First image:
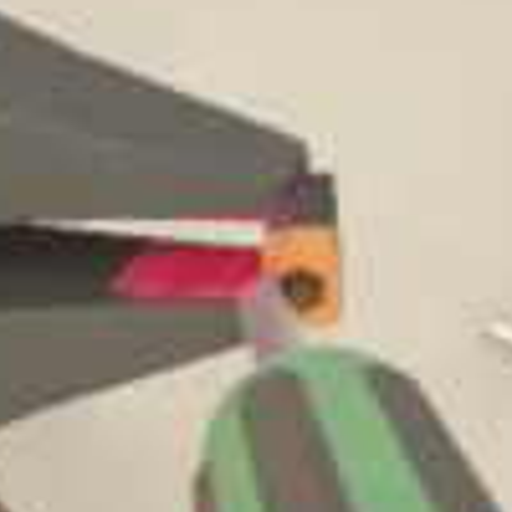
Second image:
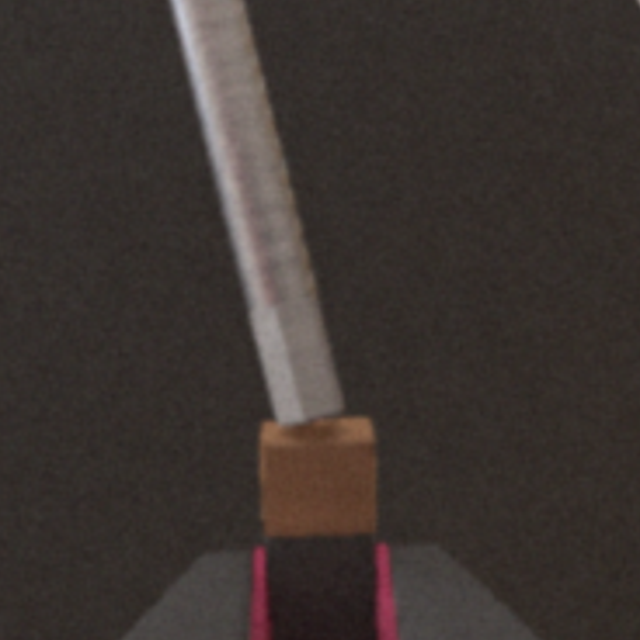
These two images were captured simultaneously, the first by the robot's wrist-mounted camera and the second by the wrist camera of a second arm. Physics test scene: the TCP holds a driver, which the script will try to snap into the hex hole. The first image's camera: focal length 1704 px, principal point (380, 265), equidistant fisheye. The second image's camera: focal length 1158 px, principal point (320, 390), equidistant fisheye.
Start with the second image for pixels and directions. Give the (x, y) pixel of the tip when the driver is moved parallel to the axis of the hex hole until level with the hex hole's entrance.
(313, 445)

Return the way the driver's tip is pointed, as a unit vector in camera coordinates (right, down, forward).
[0.24, 0.97, 0.07]

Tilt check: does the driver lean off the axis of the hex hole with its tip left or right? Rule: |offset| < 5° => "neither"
right

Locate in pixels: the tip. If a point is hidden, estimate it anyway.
(312, 419)

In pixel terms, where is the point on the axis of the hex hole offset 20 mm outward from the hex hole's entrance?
(308, 202)

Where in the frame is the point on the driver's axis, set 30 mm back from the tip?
(224, 72)

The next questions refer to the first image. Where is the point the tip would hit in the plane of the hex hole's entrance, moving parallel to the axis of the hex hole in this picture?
(261, 291)

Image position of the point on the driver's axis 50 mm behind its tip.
(304, 418)

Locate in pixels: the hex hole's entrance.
(300, 291)

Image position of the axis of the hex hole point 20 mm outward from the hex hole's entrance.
(297, 369)

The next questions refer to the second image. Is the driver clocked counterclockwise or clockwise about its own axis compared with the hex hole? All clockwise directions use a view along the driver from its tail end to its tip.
counterclockwise

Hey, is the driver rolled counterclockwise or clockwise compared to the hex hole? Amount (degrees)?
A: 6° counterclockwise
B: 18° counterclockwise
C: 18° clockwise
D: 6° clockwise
B

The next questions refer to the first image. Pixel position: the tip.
(260, 299)

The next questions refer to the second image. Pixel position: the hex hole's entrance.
(316, 432)

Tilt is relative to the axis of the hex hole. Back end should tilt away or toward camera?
toward

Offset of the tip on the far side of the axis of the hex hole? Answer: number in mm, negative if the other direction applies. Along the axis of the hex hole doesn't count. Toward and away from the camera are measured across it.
-4.6

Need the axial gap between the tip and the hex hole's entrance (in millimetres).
2.2 mm

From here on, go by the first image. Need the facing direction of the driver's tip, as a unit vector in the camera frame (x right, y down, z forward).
[-0.15, -0.19, 0.97]

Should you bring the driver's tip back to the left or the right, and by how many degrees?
The right, 6°

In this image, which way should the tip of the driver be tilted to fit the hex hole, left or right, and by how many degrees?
Right, 6 degrees
